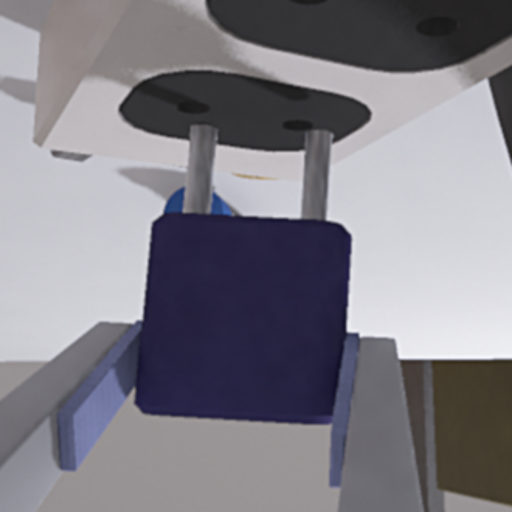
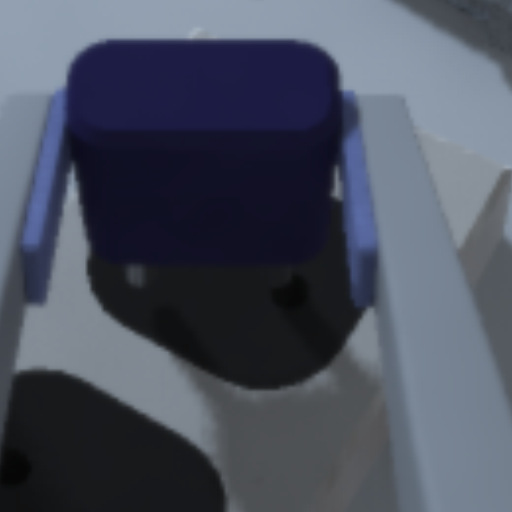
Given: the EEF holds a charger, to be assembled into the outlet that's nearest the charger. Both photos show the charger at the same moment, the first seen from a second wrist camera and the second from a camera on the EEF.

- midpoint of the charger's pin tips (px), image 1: (261, 128)
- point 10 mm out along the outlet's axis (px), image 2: (226, 232)
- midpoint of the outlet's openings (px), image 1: (246, 116)
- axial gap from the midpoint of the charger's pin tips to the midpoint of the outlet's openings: 3.3 mm
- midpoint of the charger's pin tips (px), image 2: (208, 275)
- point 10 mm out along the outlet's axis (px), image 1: (246, 173)
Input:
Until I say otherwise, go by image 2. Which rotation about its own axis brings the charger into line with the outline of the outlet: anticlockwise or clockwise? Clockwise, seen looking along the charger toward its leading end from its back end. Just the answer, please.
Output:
clockwise
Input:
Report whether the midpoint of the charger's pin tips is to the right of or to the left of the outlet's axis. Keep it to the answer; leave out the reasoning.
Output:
left
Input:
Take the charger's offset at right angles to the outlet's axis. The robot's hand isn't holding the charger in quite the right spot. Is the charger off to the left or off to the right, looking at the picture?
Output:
It's off to the left.
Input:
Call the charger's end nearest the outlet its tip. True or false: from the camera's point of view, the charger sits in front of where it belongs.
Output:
True
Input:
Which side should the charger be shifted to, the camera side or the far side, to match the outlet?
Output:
The far side, 2.8 mm.
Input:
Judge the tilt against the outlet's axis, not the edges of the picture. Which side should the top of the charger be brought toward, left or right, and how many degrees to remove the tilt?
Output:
Left, 5°
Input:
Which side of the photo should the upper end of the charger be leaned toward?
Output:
The left.
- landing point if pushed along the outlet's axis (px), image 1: (261, 109)
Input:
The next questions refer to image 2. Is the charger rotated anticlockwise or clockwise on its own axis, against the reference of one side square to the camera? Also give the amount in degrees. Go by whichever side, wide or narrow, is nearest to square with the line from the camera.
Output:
2 degrees clockwise
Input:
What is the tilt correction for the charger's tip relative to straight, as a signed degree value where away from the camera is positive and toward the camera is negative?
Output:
+2°
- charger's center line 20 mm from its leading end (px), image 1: (252, 248)
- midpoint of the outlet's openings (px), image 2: (232, 262)
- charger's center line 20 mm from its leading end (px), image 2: (206, 204)
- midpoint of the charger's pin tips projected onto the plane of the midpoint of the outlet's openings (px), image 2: (211, 284)
